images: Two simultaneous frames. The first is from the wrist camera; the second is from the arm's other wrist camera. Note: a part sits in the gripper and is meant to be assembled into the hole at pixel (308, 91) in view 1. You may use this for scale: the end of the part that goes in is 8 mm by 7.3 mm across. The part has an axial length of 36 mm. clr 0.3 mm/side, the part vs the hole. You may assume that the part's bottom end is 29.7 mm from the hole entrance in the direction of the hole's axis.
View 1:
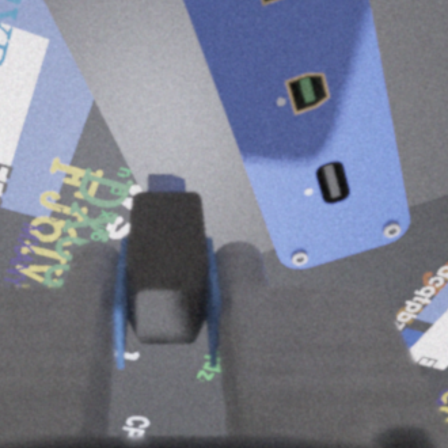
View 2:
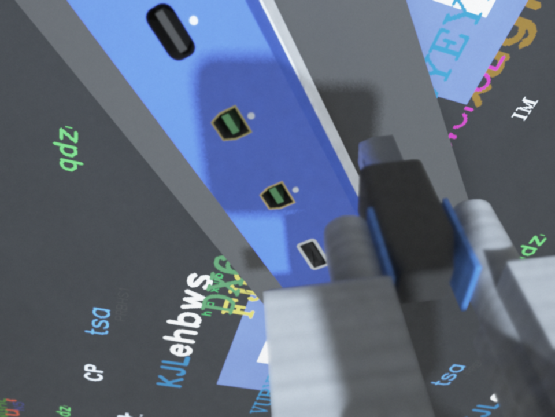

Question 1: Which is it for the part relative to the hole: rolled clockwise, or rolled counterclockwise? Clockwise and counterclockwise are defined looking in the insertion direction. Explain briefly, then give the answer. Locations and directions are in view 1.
Across its tip, its midline runs from (148, 190) to (185, 190)
Matched to the hole, that would run from (149, 196) to (183, 184)
So it's rolled about 21° clockwise
Answer: clockwise

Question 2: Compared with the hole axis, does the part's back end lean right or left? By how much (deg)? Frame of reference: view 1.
0°

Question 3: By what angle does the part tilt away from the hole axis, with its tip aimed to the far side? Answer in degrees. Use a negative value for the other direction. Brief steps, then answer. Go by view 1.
If it were straight, the part would be seen about 37° from end-on
It's seen about 30° from end-on
Its back end leans 37 - 30 = 7° to the near side, so its tip points to the far side
Answer: 7
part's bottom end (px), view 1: (166, 190)
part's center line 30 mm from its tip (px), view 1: (167, 288)
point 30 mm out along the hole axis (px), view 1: (347, 161)
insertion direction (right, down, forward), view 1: [-0.05, -0.56, 0.83]
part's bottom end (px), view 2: (374, 150)
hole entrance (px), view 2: (230, 125)
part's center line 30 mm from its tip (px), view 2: (413, 255)
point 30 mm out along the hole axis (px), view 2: (223, 187)
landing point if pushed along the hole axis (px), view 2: (354, 92)
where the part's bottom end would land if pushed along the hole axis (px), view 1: (160, 117)

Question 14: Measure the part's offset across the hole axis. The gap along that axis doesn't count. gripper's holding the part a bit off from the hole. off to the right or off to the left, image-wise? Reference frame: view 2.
to the right
